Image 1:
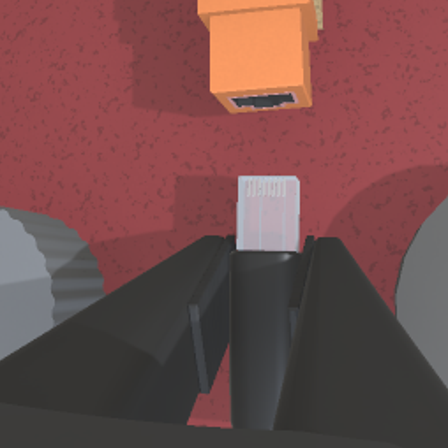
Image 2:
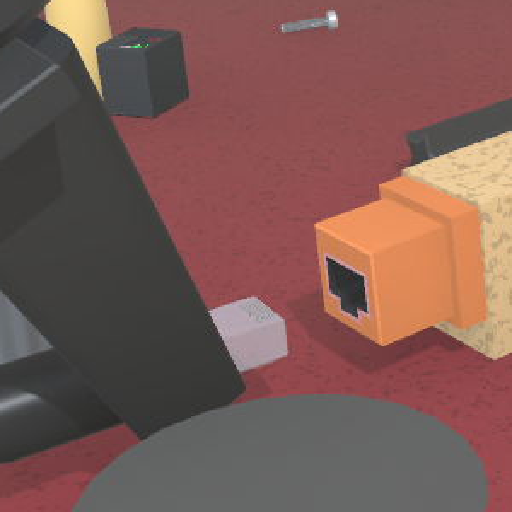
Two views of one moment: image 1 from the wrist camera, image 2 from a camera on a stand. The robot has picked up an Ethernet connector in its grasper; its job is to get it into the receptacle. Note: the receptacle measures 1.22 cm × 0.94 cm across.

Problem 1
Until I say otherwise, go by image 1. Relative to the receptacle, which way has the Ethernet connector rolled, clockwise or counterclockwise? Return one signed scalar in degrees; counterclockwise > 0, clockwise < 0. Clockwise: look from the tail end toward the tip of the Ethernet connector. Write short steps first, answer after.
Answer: Across its tip, its midline runs from (241, 178) to (298, 178)
Matched to the receptacle, that would run from (241, 178) to (298, 178)
So it's rolled about 0°
=> 0
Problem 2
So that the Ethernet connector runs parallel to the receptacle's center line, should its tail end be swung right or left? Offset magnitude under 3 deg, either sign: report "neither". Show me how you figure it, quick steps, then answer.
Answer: Tip at (269, 178)
50 mm back along its center line: (268, 423)
If it were straight, that would be at (287, 422)
The difference has a component of 19.0 px left
At about 4.97 px/mm, that's 19.0 / 4.97 = 3.8 mm
Its tail end leans asin(3.8 / 50) = 4° that way, so its tip points right
=> Right
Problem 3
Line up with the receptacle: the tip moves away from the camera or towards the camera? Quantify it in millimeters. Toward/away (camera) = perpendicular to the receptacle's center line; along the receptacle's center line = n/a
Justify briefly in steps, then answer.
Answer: Image 1: tip at (269, 178), receptacle at (263, 100)
Image 2: tip at (271, 324), receptacle at (346, 284)
Let g be the gap along the axis, d the offset away from image 1's camera, and s the offset to the right in image 1
s ≈ 0.5 mm
In image 1 it looks 15.8 mm out along the axis: 0.96 g + 0.26 d = 15.8
In image 2 it looks 1.7 mm across the axis (down is positive): 0.79 d + 0.61 s = 1.7
Solving: g = 16.0 mm, d = 1.8 mm
=> Towards, 1.8 mm
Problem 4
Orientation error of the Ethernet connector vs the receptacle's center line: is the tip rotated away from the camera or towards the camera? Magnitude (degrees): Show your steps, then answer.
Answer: If it were straight, the Ethernet connector would be seen about 82° from end-on
It's seen about 81° from end-on
Its tail end leans 82 - 81 = 1° towards the camera, so its tip points away from the camera
=> Away, 1 deg
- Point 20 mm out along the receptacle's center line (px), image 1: (268, 197)
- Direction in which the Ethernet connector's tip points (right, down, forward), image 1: [0.00, -0.98, 0.18]
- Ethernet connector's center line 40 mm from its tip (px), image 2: (49, 398)
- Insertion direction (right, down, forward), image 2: [0.82, -0.24, 0.53]
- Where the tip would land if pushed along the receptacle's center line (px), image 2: (348, 294)
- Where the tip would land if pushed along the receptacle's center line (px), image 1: (266, 102)
